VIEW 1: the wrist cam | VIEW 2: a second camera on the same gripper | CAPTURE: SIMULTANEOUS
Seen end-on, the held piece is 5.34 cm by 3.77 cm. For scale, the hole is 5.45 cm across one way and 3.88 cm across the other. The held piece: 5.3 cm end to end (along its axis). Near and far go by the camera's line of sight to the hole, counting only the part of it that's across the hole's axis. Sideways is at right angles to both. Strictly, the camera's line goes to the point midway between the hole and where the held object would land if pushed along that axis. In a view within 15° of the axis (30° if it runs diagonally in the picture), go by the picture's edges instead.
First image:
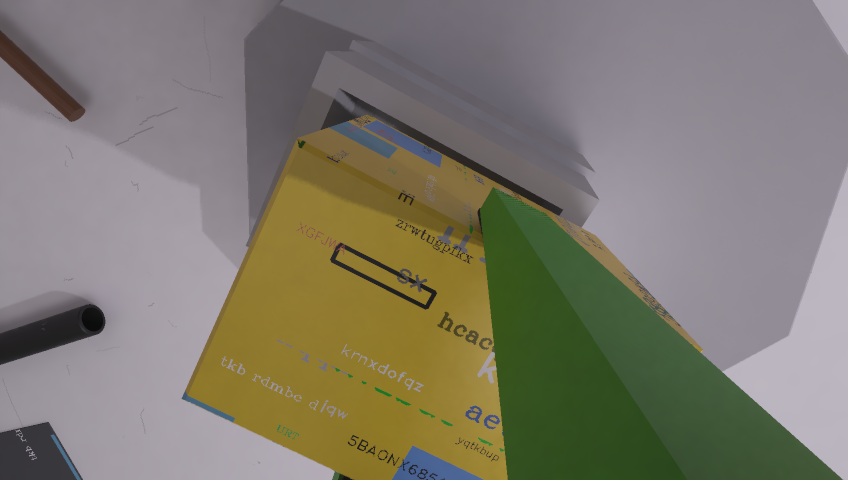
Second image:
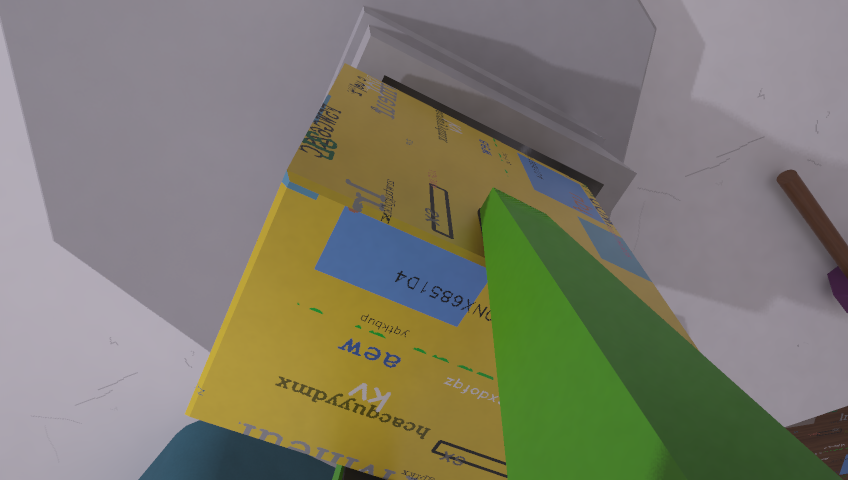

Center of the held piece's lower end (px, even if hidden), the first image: (441, 252)
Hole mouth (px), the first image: (411, 224)
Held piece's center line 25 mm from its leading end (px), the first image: (437, 294)
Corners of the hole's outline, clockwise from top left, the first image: (338, 87), (563, 209), (475, 345), (273, 237)
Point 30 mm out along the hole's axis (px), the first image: (382, 275)
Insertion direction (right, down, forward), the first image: [0.15, -0.32, 0.94]
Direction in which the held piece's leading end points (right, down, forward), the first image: [0.05, -0.27, 0.96]
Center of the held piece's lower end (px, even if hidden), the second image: (427, 205)
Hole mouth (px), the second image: (458, 210)
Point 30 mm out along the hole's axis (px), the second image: (486, 278)
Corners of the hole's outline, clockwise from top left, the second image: (384, 75), (604, 184), (516, 317), (309, 237)
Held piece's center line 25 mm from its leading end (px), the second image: (430, 269)
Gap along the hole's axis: 5.8 mm
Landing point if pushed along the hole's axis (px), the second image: (424, 194)
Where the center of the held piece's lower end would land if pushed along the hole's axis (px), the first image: (444, 243)
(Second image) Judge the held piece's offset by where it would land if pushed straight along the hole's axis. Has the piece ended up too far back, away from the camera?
No
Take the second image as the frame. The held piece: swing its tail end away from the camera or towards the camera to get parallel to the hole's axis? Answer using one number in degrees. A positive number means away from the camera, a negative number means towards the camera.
-1
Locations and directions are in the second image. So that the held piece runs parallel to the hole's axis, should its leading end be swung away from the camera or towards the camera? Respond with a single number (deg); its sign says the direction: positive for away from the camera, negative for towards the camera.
1
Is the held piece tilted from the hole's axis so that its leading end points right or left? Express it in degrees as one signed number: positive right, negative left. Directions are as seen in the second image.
6
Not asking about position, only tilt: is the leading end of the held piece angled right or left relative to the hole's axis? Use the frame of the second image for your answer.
Right
